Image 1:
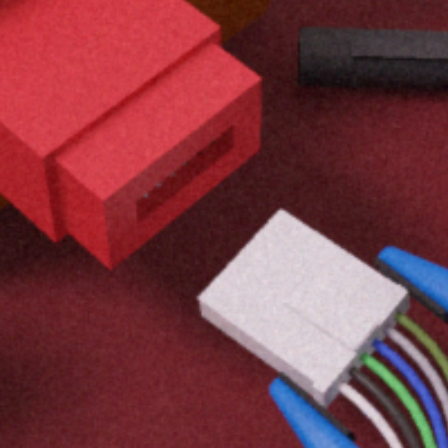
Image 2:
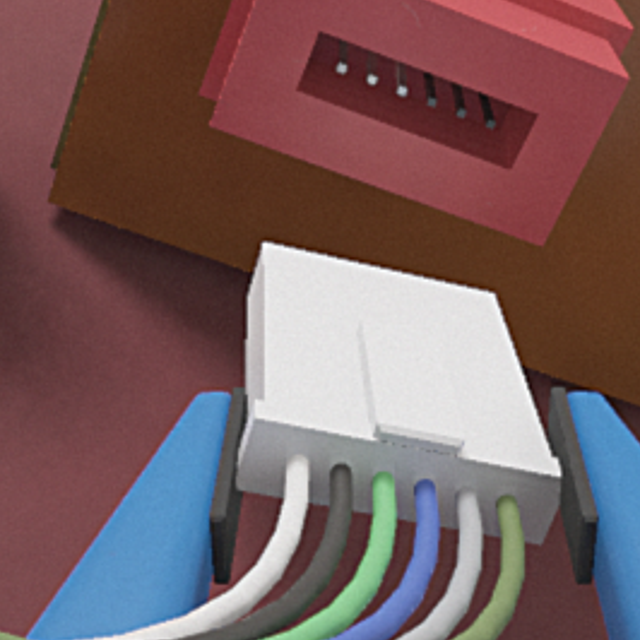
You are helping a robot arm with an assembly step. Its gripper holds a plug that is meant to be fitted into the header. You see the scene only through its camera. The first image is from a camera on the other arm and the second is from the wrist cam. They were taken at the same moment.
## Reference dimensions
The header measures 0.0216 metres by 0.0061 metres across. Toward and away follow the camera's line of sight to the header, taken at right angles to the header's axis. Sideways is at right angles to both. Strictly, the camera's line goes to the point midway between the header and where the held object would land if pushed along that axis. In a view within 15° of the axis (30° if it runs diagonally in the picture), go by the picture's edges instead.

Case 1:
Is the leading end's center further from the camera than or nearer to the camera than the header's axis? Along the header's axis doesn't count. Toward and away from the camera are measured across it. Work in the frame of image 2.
Further
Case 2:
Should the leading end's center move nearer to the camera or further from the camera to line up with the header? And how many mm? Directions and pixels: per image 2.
Nearer, 13.6 mm
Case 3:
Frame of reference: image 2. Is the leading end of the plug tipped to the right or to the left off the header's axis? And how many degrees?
Left, 5°
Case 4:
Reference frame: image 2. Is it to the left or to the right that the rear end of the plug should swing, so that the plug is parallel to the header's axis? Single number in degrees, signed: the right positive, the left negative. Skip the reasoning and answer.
-5
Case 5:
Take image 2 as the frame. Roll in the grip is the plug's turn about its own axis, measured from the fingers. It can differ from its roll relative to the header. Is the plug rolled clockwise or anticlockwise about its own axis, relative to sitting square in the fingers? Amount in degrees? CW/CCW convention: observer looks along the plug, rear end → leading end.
Clockwise, 17°
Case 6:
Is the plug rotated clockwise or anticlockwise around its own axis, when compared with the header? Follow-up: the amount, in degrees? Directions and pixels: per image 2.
Anticlockwise, 5°
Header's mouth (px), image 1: x=186, y=173
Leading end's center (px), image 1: x=240, y=260
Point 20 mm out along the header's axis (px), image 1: x=277, y=247
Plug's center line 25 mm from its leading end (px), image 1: x=363, y=345
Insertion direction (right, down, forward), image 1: [-0.71, -0.51, 0.49]
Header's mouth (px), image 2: x=417, y=102
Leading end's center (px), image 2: x=371, y=293
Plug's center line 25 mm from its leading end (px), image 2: x=402, y=476
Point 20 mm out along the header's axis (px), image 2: x=427, y=195
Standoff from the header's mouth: 11.0 mm
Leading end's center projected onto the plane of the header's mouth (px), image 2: x=371, y=236
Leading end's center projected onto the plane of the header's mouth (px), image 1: x=193, y=221
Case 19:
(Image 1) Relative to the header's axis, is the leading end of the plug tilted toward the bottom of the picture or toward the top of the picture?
Down
